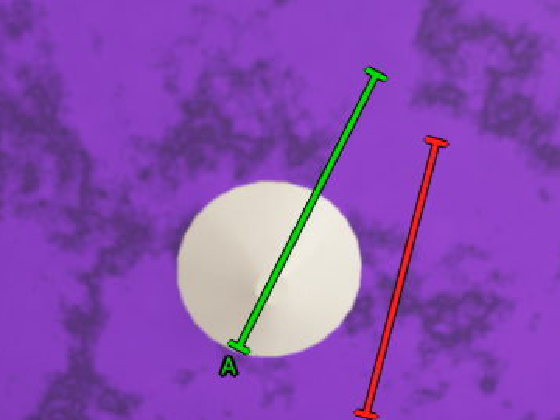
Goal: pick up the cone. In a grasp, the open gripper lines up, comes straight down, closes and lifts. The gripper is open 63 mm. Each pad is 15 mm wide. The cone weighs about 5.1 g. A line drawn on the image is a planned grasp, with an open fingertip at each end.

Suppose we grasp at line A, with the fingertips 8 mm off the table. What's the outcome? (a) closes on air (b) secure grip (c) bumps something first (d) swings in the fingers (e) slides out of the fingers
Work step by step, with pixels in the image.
Open fingertips: (238, 347) and (376, 74)
Way in: clear.
The fingers overlap it by 3 mm from their tips.
They meet a corner or a slope.
That's too steep for friction to hold.
Answer: e
